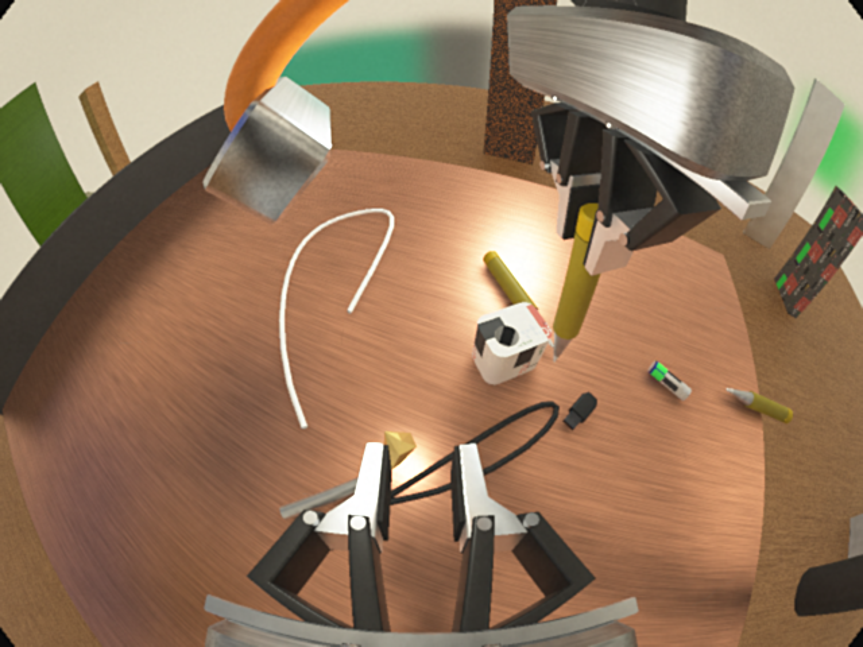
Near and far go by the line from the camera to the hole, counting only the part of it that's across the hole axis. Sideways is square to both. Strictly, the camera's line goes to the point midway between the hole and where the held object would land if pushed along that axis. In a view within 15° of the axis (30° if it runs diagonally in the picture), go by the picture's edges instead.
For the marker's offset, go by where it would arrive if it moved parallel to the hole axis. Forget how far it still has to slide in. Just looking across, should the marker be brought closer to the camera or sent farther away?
farther away
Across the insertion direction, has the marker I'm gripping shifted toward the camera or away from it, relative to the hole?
It has shifted toward the camera.
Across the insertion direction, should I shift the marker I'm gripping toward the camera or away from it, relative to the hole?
I should shift it away from the camera.
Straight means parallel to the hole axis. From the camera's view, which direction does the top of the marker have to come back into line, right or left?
Right
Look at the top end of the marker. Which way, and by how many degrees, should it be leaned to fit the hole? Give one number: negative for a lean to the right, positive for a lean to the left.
-6°
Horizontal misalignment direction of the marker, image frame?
right
